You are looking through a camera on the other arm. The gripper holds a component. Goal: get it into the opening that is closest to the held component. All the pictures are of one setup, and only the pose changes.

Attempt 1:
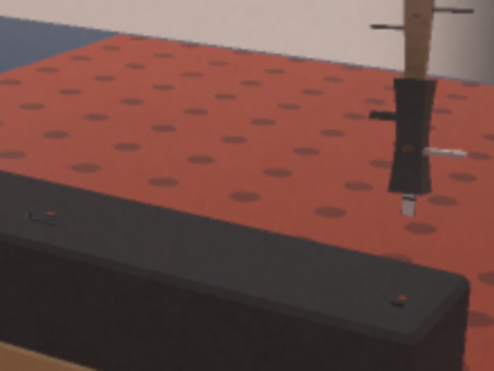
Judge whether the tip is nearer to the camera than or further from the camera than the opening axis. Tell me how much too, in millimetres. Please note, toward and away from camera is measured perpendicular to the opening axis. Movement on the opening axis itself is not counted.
further, 4 mm
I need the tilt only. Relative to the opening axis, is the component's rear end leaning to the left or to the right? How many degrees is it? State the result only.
left, 2°
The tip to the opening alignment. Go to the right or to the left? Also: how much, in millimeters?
left, 1 mm
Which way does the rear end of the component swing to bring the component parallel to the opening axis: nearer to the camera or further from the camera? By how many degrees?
nearer, 10°
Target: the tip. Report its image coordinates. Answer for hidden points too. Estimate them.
[408, 214]
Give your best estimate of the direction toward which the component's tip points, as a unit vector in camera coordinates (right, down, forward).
[-0.05, 1.00, 0.01]

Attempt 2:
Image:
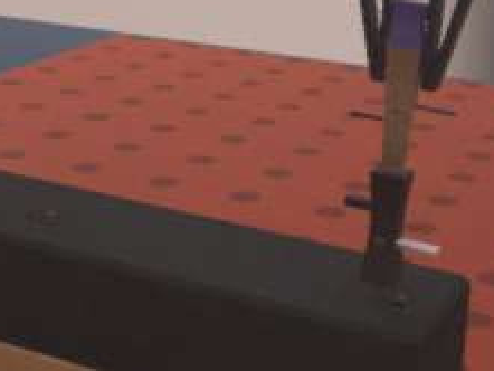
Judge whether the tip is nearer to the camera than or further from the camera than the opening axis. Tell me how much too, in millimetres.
further, 1 mm
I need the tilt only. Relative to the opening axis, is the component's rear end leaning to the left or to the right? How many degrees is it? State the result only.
right, 2°
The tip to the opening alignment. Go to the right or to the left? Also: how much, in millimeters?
right, 5 mm
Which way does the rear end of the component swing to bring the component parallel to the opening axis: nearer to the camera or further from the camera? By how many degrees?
further, 1°
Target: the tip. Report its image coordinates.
[378, 300]
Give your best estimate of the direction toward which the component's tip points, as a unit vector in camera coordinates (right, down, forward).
[-0.09, 0.97, 0.21]

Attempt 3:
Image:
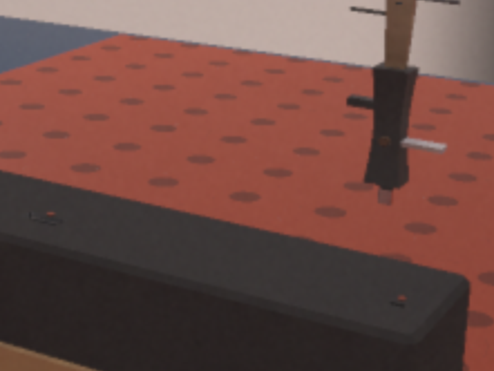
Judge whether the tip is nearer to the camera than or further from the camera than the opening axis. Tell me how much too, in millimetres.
nearer, 4 mm
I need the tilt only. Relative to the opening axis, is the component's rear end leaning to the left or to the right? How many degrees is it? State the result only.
0°
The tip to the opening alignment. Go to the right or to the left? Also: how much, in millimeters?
right, 5 mm
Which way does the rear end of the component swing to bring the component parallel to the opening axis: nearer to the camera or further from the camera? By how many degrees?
0°
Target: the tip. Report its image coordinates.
[384, 203]
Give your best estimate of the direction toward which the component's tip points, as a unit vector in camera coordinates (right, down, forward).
[-0.07, 0.98, 0.19]

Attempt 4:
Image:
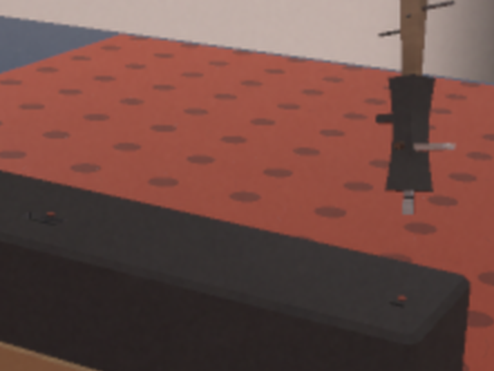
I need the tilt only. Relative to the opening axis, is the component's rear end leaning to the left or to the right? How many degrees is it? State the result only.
left, 3°
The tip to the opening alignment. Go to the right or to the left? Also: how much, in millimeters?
left, 1 mm
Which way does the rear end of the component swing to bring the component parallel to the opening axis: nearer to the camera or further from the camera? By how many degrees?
nearer, 22°
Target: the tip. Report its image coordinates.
[408, 214]
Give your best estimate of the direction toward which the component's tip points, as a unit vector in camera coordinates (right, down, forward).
[-0.04, 0.98, -0.18]

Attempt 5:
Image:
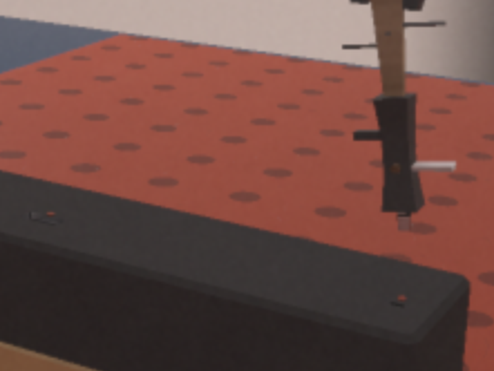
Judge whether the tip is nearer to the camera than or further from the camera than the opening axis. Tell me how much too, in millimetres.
further, 2 mm
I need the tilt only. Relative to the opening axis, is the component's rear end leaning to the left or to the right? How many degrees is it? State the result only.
left, 9°
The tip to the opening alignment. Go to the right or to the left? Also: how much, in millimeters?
left, 1 mm
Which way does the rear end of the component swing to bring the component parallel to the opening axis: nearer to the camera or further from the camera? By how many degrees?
nearer, 3°
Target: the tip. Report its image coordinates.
[405, 230]
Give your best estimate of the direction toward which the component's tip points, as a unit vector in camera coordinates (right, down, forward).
[0.08, 0.99, 0.13]
